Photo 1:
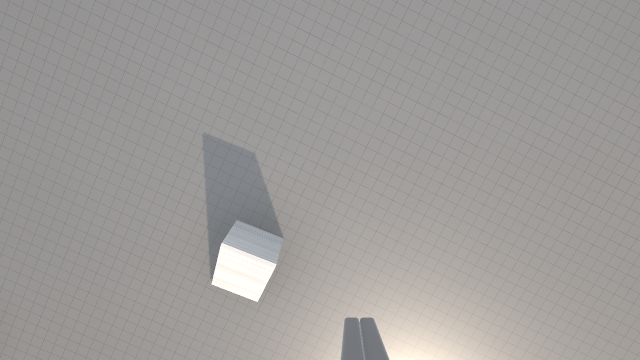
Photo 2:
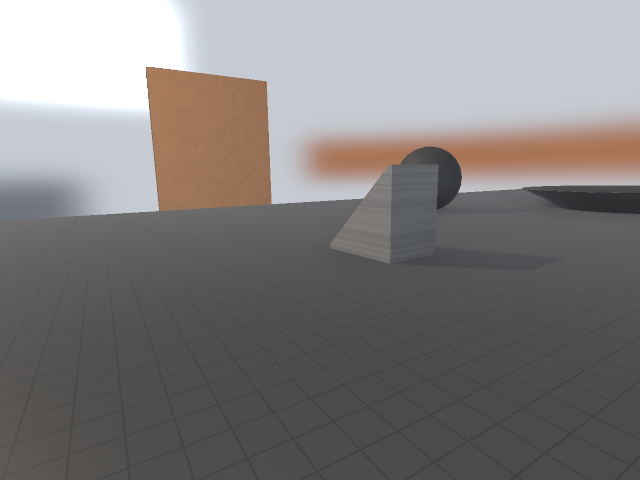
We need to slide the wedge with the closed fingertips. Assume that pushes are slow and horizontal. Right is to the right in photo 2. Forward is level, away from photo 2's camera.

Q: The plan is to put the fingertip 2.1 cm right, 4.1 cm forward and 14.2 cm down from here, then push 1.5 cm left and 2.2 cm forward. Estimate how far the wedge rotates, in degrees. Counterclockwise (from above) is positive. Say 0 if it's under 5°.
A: 0
